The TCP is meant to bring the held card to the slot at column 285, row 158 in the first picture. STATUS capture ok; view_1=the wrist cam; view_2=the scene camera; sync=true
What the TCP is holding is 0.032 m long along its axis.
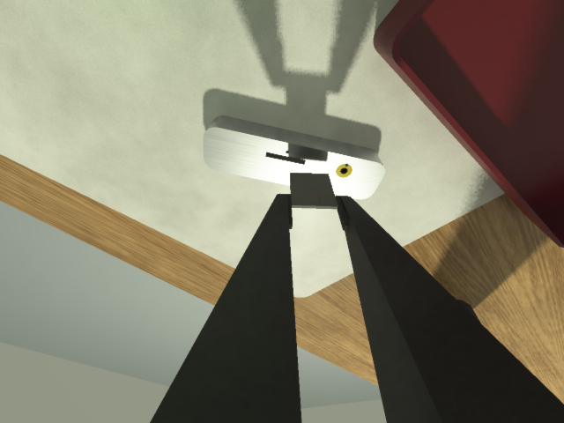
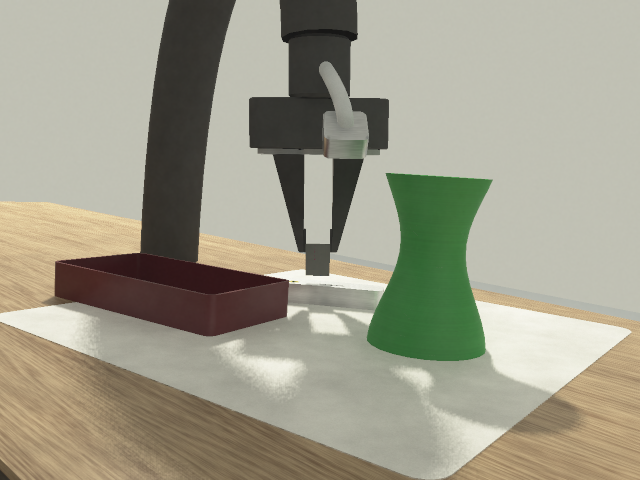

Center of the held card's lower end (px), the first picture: [308, 174]
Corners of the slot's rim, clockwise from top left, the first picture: [266, 151], [305, 160], [304, 164], [265, 156]
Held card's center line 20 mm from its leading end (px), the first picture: [312, 193]
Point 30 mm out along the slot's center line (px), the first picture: [283, 186]
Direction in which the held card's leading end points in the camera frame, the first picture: [-0.01, -0.65, 0.76]
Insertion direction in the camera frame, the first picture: [0.05, -0.66, 0.75]
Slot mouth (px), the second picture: [332, 285]
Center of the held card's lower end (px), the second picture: [317, 275]
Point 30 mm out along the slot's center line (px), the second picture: [333, 255]
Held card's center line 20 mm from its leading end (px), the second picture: [317, 255]
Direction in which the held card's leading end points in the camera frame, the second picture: [-0.01, 0.99, 0.11]
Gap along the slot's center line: 0.008 m
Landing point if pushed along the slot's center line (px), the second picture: [317, 283]
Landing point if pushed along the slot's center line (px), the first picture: [308, 167]
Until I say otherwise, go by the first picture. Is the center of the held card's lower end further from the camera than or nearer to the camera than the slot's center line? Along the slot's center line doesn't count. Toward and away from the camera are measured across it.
Further
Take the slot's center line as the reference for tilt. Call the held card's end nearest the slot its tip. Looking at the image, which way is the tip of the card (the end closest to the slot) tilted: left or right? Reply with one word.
left
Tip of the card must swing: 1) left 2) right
2
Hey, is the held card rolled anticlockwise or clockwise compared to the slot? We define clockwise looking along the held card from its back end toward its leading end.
Anticlockwise
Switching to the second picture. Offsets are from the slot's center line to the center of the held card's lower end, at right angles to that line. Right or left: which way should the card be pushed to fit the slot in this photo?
It should be pushed to the right.
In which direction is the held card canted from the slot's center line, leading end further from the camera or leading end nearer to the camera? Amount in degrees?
1° further
